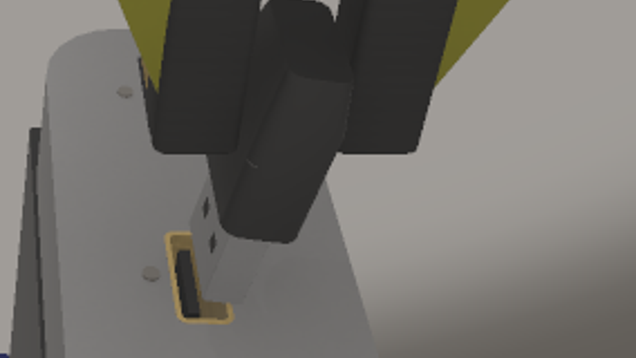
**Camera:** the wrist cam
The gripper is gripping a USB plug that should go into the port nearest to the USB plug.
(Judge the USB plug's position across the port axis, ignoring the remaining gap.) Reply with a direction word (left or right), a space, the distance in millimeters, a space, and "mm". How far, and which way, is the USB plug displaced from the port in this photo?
right 1.4 mm
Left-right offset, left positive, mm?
-1.4 mm
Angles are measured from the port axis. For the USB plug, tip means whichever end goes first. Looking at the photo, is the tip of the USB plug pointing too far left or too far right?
It's pointing too far left.
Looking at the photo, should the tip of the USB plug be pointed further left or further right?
It should be pointed further right.
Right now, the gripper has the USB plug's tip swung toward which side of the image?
Left
